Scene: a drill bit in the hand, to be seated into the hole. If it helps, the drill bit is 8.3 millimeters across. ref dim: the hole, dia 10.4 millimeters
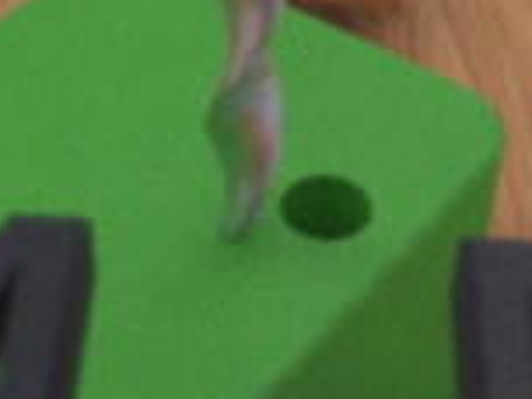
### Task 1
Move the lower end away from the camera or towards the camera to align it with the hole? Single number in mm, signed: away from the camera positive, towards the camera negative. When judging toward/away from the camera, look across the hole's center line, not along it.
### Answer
4.4
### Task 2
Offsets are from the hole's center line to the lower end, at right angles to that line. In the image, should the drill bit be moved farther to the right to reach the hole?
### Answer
Yes
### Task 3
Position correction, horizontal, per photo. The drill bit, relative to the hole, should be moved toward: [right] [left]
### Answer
Right
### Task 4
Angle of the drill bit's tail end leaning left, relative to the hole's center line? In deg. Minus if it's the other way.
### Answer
0
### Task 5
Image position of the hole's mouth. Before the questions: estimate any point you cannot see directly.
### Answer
(325, 207)
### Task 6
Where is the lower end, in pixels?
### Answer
(241, 220)
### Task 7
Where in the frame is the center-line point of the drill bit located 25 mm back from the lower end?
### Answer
(246, 35)
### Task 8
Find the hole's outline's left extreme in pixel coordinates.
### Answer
(278, 204)
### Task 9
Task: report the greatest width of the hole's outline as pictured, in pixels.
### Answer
94 px
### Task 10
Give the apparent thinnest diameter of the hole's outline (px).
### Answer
65 px
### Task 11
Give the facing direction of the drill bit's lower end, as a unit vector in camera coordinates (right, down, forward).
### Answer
[0.00, 0.77, 0.64]
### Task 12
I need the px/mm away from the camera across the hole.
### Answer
6.3
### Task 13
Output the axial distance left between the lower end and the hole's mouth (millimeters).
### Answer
1.6 mm
